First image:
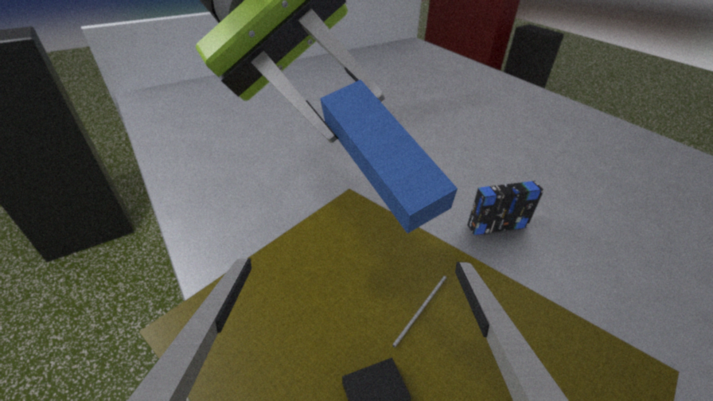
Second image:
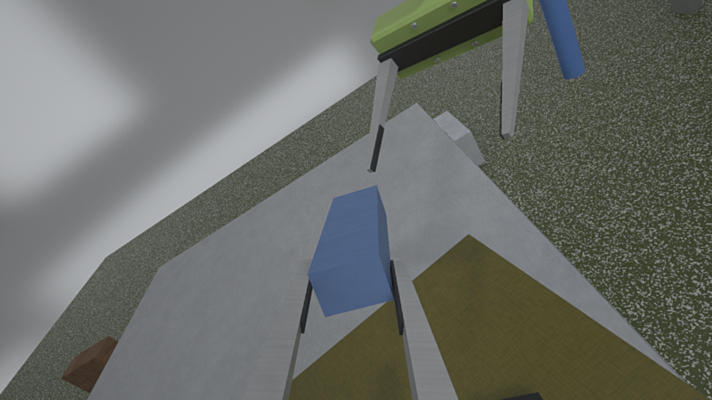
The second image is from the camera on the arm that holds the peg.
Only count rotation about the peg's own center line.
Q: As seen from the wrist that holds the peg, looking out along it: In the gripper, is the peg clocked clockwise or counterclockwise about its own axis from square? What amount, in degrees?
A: 19.3° counterclockwise

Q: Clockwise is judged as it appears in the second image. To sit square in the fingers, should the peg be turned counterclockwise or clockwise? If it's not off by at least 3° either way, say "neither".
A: Clockwise

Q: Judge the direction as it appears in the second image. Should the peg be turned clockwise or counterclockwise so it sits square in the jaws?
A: Clockwise
